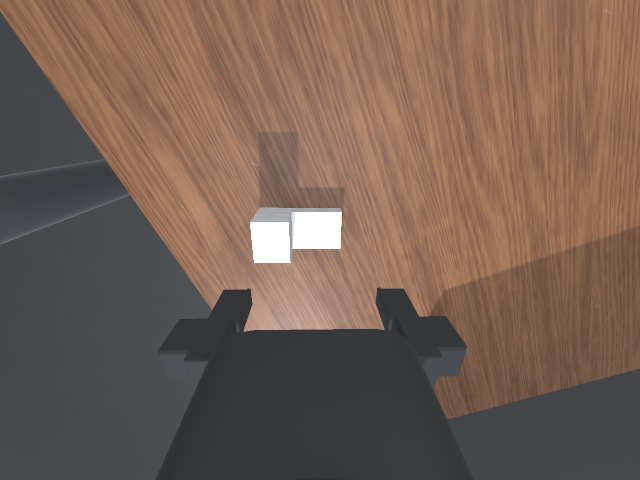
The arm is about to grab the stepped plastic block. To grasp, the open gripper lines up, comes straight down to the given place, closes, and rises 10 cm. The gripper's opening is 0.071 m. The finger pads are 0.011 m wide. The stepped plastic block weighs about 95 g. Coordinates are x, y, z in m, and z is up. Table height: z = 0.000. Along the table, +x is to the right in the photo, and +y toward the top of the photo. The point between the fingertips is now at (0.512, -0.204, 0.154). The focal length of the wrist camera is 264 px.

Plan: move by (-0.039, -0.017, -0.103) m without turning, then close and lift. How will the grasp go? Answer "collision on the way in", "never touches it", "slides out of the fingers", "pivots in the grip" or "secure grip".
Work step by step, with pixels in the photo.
Open fingertips: (235, 246) and (310, 246)
Their height above the table: 0.051 m
Way in: clear.
Between the pads: nothing. They close 0.004 m short of it.
Answer: never touches it
